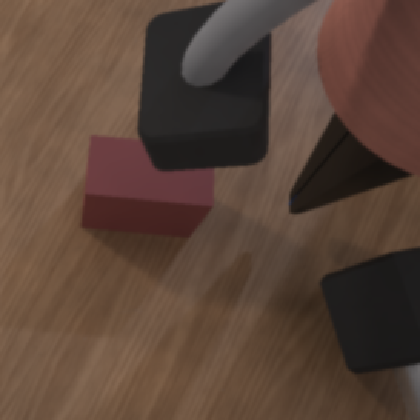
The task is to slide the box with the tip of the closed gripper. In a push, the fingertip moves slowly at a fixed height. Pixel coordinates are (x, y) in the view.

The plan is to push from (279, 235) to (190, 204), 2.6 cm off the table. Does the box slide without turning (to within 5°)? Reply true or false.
true
